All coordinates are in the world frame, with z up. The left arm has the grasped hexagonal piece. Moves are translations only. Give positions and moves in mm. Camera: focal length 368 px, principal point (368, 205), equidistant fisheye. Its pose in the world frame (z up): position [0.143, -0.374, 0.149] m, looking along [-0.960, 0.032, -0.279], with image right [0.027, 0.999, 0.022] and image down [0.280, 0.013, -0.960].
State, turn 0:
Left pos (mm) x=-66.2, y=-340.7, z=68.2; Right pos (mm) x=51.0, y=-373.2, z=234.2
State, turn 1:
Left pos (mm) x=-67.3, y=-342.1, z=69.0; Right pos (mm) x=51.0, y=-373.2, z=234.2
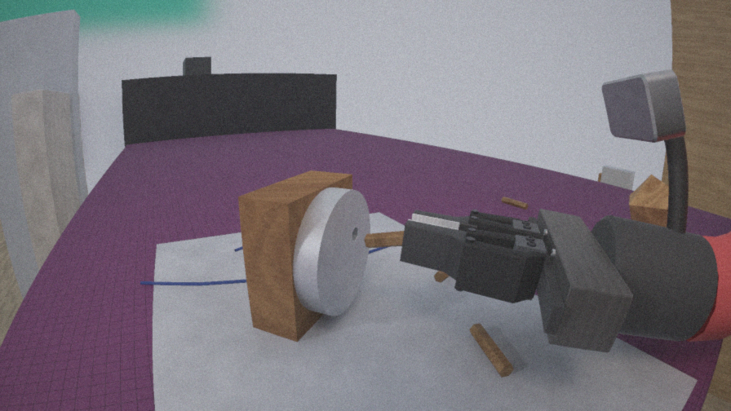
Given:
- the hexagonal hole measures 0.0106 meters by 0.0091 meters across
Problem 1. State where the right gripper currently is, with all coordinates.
x=51.0, y=-373.2, z=234.2
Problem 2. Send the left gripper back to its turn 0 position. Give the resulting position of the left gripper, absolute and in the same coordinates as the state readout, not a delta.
x=-66.2, y=-340.7, z=68.2
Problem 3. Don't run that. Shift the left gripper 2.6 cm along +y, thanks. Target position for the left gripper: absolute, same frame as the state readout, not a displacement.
x=-67.3, y=-316.1, z=69.0
